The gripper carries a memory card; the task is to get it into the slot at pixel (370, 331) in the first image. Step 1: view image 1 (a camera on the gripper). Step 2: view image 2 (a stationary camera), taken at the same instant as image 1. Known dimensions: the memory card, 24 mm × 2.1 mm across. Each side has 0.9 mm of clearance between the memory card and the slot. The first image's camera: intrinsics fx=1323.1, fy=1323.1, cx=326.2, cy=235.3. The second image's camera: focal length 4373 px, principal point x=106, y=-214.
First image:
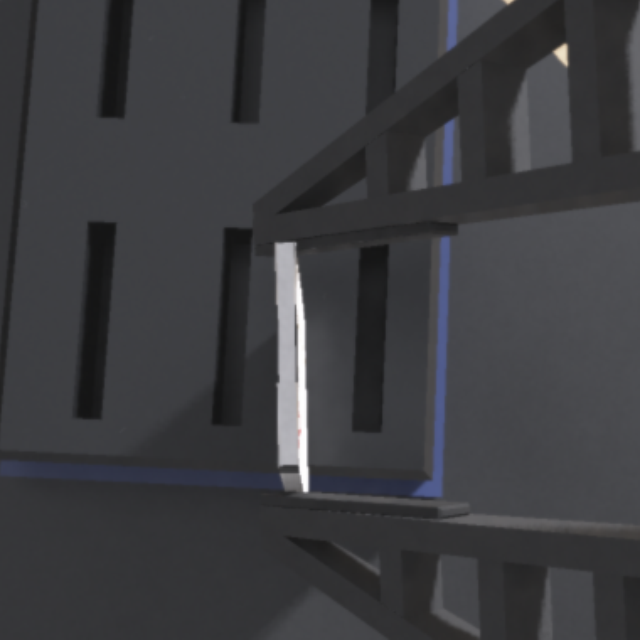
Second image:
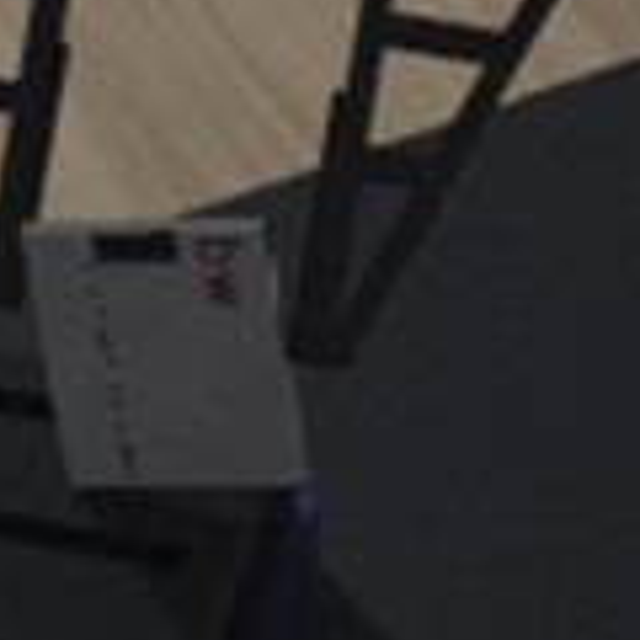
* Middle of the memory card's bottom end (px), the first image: x=297, y=414
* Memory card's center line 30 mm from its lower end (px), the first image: x=287, y=355
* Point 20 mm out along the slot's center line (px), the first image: x=373, y=313
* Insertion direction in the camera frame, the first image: [0.02, 0.18, 0.98]
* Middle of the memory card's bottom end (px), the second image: x=189, y=480
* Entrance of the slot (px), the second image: x=104, y=419
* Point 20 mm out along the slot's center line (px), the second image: x=105, y=267
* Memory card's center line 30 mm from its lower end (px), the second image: x=145, y=241
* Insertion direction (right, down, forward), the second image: [-0.01, 0.84, 0.55]
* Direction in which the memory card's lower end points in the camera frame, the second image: [0.15, 0.85, 0.51]
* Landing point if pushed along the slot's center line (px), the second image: x=188, y=495
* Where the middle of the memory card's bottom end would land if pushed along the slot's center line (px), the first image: x=298, y=414
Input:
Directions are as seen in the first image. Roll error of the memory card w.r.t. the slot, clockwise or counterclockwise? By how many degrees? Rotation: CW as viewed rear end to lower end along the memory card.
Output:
Counterclockwise, 4 degrees
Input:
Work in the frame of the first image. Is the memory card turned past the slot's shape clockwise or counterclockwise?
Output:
counterclockwise
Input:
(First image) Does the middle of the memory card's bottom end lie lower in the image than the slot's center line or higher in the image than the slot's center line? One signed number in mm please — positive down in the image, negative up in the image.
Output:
10.6
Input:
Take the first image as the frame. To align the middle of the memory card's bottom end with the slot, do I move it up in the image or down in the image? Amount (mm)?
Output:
Up, 10.6 mm
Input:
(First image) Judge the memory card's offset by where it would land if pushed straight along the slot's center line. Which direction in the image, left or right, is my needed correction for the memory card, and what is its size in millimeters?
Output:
Right, 9.3 mm
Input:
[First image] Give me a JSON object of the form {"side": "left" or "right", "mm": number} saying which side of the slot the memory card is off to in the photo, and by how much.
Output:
{"side": "left", "mm": 9.3}
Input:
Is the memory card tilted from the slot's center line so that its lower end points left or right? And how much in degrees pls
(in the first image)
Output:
0 degrees
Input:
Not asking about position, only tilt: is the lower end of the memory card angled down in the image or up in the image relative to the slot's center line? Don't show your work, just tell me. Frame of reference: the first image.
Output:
Down
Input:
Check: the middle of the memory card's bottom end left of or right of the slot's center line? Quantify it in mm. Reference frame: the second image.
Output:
Right, 8.6 mm
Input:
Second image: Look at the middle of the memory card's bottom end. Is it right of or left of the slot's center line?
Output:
Right
